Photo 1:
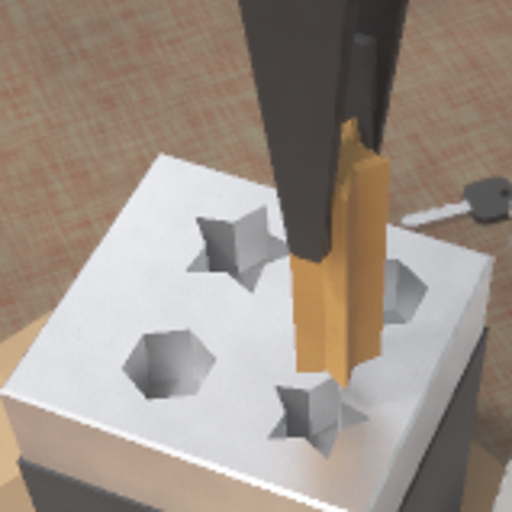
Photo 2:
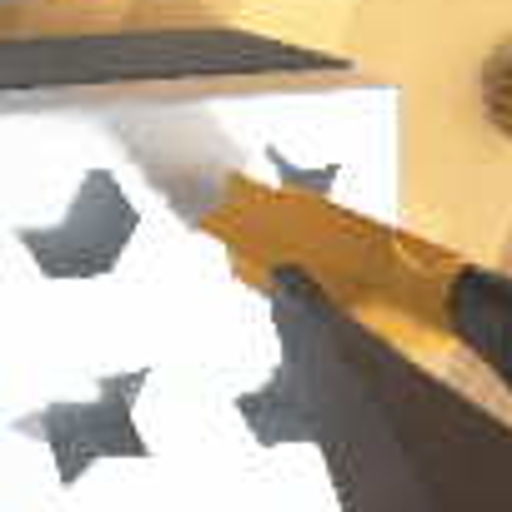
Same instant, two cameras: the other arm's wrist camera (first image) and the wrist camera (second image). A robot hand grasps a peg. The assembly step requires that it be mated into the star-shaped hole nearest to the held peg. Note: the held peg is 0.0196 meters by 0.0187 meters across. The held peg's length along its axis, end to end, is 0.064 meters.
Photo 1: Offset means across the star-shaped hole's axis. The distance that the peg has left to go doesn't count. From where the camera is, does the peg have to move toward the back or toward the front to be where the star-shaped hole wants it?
front
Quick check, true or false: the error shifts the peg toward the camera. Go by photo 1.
False
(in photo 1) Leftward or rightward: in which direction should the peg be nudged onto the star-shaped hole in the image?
Leftward
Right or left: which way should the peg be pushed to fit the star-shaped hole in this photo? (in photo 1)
It should be pushed to the left.
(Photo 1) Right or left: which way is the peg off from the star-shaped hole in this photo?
It's off to the right.
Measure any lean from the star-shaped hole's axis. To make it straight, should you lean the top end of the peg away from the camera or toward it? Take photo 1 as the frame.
away
